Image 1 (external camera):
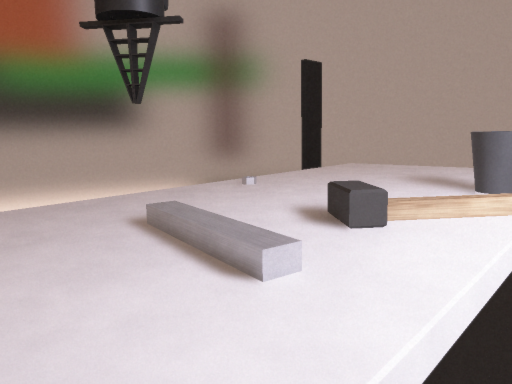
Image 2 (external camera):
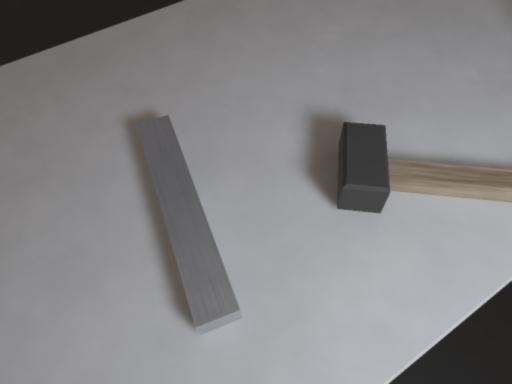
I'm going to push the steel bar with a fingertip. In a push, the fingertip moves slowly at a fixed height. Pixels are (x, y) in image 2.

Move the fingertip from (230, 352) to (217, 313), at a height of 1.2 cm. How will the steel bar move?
It slides along with almost no turn.
